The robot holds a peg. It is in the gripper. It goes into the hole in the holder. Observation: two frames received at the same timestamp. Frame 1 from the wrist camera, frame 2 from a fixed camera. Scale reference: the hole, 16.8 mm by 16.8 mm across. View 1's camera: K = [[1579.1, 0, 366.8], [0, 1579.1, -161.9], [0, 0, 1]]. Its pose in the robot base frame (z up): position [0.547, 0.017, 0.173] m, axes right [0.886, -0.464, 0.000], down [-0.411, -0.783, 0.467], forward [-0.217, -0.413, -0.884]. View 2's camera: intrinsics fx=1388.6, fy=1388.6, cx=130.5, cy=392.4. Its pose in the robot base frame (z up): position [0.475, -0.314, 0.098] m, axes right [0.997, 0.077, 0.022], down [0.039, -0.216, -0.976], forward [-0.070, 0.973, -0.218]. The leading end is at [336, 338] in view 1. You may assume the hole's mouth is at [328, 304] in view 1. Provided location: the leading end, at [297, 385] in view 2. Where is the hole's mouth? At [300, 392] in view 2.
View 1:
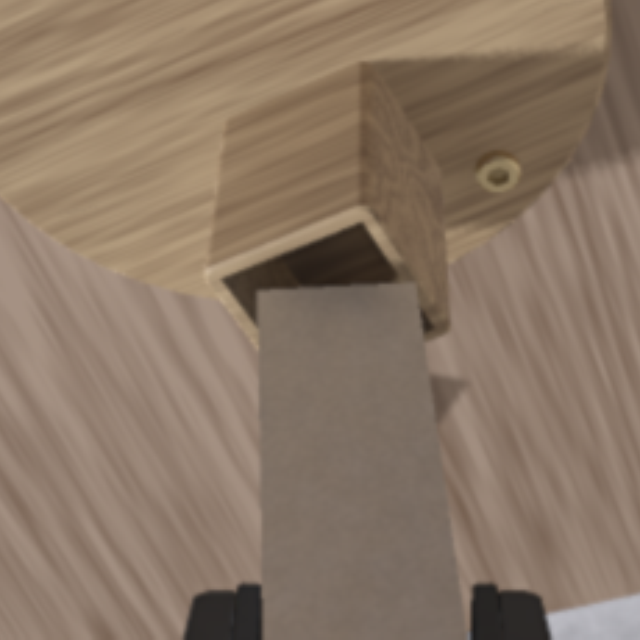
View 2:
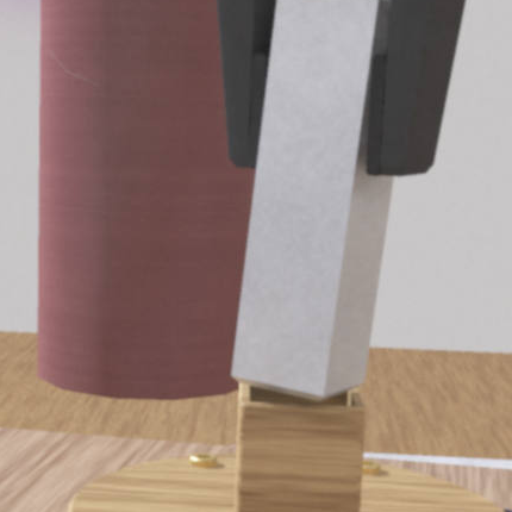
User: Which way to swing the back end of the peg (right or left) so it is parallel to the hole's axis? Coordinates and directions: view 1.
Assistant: left
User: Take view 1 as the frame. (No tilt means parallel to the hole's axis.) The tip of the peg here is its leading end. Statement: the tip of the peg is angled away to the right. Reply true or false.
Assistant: false
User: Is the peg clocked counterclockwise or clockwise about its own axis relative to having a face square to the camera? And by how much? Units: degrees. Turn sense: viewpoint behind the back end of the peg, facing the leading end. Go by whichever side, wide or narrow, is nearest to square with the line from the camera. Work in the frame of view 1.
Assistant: 2.8 degrees clockwise
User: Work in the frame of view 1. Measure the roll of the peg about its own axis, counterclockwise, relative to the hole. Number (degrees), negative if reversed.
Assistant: -27.7
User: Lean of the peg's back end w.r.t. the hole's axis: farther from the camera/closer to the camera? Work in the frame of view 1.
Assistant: closer
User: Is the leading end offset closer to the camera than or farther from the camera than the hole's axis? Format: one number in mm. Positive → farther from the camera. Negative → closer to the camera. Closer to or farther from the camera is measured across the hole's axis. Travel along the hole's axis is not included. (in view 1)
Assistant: 3
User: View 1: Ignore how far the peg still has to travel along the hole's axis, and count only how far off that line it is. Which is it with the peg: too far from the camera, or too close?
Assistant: Too far from the camera, 3 mm.
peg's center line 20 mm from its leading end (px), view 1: [348, 491]
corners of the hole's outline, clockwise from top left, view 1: [219, 278], [362, 221], [435, 328], [297, 381]
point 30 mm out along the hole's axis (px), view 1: [321, 550]
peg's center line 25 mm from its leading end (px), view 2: [318, 232]
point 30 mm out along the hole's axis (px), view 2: [309, 210]
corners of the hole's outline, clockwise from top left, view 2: [249, 380], [348, 383], [356, 406], [249, 402]
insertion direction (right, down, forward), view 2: [-0.02, 0.98, 0.22]
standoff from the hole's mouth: 2 mm
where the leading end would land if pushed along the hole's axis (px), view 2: [297, 396]
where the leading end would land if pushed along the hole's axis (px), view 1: [337, 326]
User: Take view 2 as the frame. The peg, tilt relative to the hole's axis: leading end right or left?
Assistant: left
